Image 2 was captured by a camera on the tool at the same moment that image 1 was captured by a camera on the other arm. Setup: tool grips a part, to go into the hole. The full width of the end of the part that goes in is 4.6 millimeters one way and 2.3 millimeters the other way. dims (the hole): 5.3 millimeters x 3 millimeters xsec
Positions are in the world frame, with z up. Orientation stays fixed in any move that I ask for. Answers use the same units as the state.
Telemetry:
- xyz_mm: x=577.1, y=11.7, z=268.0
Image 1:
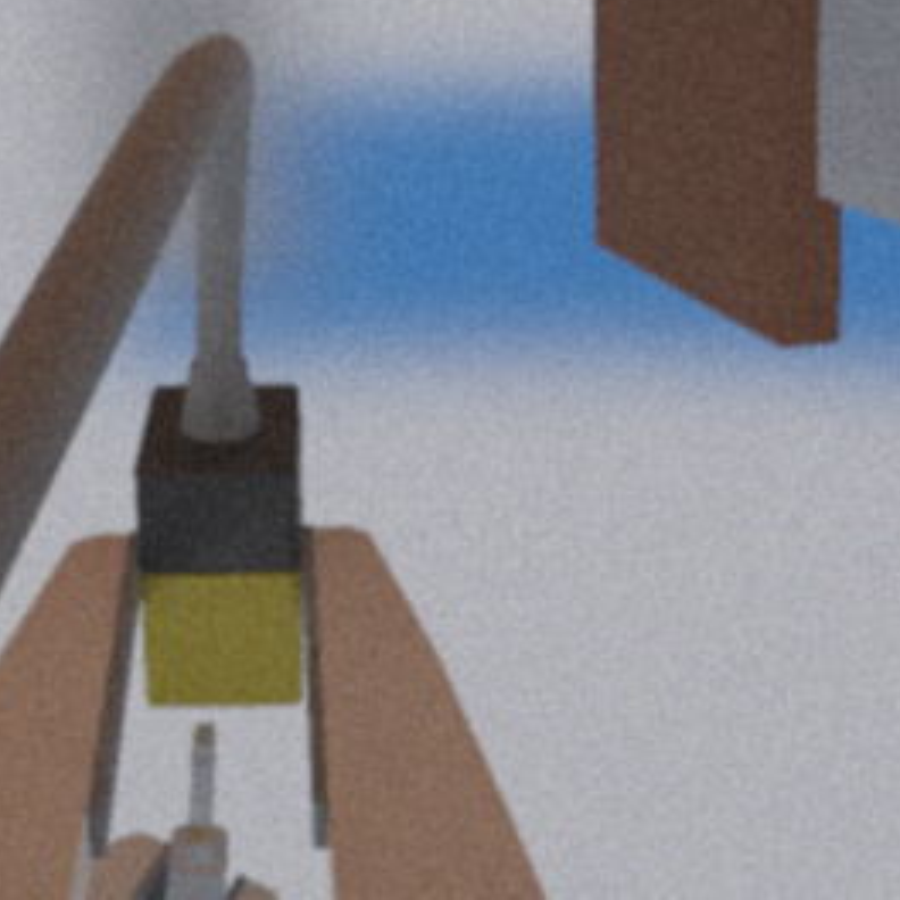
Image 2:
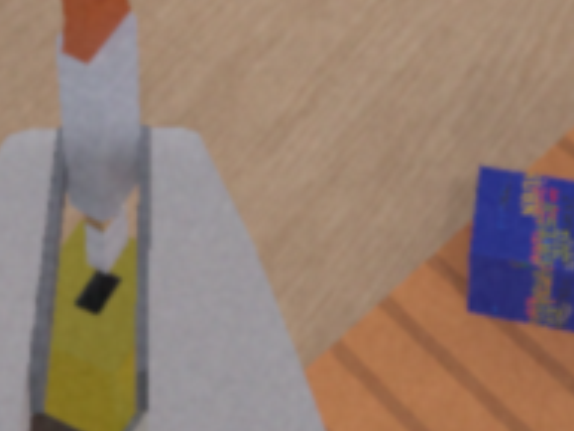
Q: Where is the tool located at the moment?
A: x=577.1, y=11.7, z=268.0
